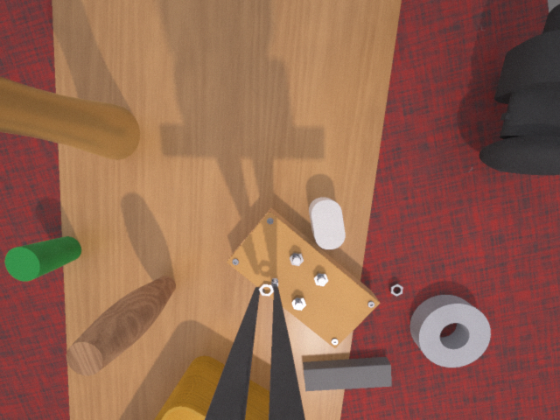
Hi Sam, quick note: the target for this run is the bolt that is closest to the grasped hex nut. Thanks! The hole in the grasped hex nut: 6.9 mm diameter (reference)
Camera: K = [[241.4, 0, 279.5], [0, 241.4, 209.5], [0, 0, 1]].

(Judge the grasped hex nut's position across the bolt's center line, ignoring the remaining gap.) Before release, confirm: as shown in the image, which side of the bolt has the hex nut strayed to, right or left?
Left
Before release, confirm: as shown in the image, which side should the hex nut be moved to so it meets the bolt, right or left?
Right
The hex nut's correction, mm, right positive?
5.7 mm
